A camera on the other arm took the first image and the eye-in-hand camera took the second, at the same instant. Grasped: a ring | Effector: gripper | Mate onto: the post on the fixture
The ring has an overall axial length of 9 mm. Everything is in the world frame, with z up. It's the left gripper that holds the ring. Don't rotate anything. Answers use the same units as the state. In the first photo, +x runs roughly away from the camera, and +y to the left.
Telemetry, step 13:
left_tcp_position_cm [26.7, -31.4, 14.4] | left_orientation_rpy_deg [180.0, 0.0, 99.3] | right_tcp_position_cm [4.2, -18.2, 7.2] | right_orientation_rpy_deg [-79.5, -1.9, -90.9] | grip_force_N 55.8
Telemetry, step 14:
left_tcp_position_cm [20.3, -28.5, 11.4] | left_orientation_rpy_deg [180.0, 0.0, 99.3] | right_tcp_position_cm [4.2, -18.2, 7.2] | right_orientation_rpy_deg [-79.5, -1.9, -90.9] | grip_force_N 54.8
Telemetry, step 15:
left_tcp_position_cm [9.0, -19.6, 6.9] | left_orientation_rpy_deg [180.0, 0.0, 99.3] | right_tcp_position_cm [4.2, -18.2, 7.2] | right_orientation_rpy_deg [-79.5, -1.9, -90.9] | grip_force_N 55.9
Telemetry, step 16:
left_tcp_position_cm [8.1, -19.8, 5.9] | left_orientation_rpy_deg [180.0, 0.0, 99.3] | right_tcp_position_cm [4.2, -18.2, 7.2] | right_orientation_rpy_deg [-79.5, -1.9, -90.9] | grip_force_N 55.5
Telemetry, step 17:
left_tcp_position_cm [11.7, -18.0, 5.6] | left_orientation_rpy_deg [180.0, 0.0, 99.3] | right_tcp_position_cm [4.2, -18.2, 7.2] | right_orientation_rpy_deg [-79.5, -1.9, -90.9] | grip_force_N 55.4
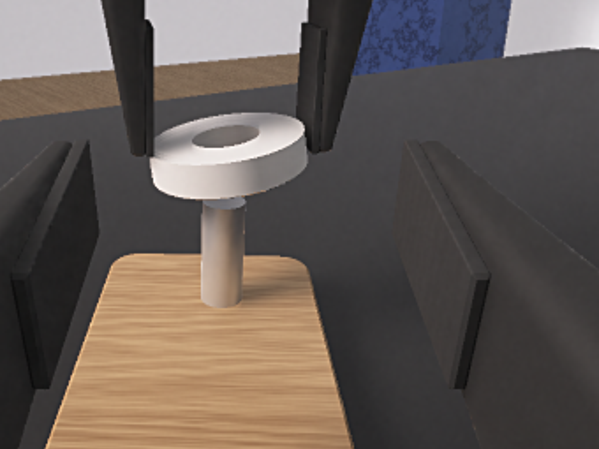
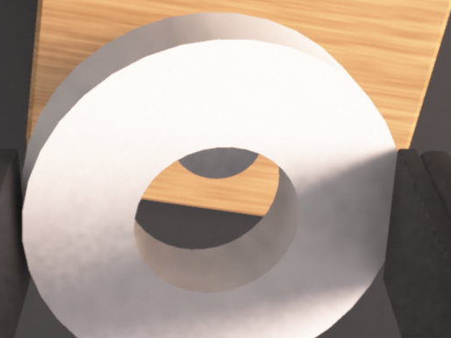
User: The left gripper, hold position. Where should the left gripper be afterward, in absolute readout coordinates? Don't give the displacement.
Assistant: [11.7, -18.0, 5.6]
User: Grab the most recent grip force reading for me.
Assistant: 55.4 N
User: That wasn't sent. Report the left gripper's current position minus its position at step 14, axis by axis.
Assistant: [-8.6, 10.5, -5.8]
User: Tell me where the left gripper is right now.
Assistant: [11.7, -18.0, 5.6]
